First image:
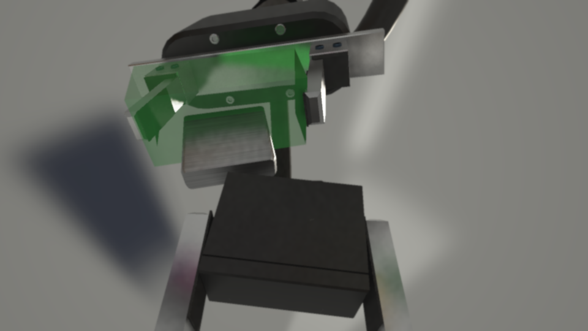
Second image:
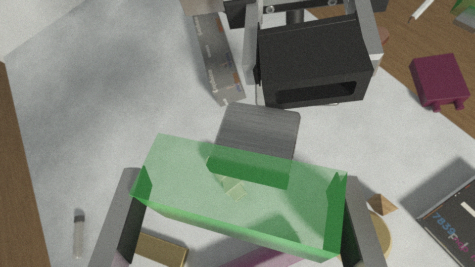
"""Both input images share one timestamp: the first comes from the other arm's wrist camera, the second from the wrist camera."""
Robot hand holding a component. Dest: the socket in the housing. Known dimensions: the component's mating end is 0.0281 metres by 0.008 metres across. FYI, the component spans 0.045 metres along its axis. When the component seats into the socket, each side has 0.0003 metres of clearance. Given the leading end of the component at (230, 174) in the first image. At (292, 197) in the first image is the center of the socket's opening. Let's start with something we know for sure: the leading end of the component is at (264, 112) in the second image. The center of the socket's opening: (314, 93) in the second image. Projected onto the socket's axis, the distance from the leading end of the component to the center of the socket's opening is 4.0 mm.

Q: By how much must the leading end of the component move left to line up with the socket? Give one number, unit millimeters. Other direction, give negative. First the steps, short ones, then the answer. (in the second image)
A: Leading end at (264, 112), socket at (314, 93)
Gap along the axis ≈ 4.0 mm
Pushed straight in, it lands at (263, 103)
Its miss has a component of 51.9 px left
Scale that way ≈ 2.68 px/mm
Offset = 51.9 / 2.68 = 19.4 mm
Final answer: -19.4

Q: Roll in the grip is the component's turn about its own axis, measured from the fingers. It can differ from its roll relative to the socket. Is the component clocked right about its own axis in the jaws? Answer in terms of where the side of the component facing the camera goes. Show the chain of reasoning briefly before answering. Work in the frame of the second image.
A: Across its leading end, its midline runs from (231, 106) to (299, 117)
Square in the fingers, that would run from (230, 103) to (298, 120)
So it's rolled about 9° left
Final answer: No

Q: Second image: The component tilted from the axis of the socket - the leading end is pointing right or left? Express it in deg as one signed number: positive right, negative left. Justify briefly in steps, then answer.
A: Leading end at (264, 112)
30 mm back along its center line: (243, 185)
If it were straight, that would be at (269, 188)
The difference has a component of 25.3 px left
At about 2.98 px/mm, that's 25.3 / 2.98 = 8.5 mm
Its tail end leans asin(8.5 / 30) = 16° that way, so its leading end points right
Final answer: 16

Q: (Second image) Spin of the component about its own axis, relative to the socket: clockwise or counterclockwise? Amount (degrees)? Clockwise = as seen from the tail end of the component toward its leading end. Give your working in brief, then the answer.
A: Across its leading end, its midline runs from (231, 106) to (299, 117)
Matched to the socket, that would run from (231, 108) to (299, 116)
So it's rolled about 4° clockwise
Final answer: 4 degrees clockwise

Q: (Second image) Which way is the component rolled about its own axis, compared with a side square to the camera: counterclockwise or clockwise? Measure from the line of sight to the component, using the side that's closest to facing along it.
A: Counterclockwise

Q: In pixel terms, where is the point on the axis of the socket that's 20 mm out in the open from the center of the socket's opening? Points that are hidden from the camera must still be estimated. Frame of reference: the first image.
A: (298, 150)

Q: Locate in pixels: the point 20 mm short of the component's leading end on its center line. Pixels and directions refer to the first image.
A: (226, 132)

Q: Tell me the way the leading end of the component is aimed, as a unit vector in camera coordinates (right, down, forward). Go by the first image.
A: [0.19, 0.70, -0.69]

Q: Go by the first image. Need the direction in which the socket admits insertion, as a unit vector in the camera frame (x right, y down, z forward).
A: [-0.10, 0.72, -0.68]

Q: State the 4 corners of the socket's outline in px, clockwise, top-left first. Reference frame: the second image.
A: (274, 91), (357, 80), (353, 95), (276, 104)

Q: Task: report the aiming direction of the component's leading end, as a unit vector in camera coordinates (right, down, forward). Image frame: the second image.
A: [0.28, -0.85, 0.45]

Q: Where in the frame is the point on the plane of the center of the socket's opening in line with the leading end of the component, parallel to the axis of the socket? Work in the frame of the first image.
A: (227, 184)

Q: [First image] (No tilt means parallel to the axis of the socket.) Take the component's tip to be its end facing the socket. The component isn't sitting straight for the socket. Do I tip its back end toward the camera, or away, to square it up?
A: Toward

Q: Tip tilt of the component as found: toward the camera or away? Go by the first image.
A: As found, the tip is tilted 4° toward the camera.
